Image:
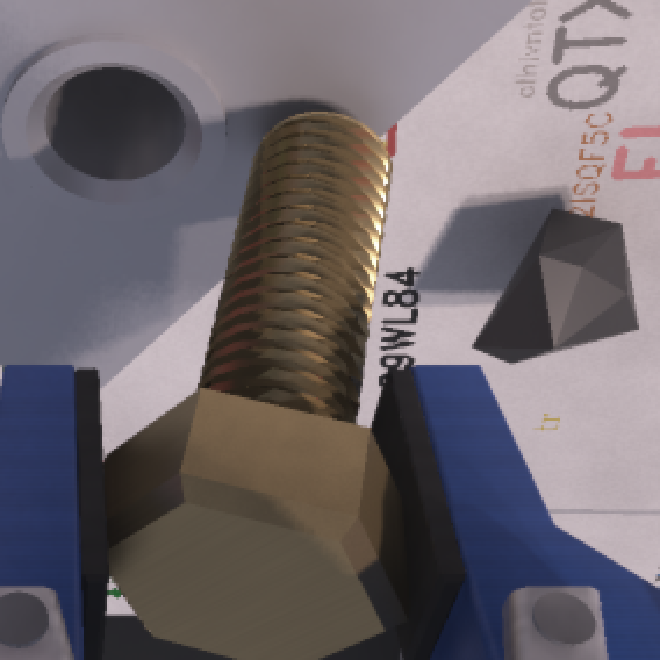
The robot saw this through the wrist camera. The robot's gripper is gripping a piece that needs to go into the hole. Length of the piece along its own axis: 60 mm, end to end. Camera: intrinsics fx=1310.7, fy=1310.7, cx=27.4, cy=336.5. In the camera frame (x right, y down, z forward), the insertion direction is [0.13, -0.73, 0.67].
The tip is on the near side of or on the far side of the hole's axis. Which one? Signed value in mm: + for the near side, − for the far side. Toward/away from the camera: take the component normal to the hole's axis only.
-2.2

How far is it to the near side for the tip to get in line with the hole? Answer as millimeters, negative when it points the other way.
2.2

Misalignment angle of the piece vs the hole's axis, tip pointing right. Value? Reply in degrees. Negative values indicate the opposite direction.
8

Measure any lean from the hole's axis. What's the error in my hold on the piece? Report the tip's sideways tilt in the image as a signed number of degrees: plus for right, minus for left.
8°

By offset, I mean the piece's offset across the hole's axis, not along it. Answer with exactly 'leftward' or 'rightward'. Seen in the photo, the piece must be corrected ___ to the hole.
leftward

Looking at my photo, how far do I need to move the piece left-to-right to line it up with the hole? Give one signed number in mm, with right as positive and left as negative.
-24.4 mm
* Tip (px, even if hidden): (322, 163)
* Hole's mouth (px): (113, 136)
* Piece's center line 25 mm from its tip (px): (293, 314)
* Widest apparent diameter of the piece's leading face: 127 px
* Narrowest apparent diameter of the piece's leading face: 99 px
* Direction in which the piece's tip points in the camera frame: [0.27, -0.71, 0.65]
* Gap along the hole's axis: 1.2 mm
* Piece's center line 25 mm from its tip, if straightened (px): (328, 318)
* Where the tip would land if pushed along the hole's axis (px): (322, 157)
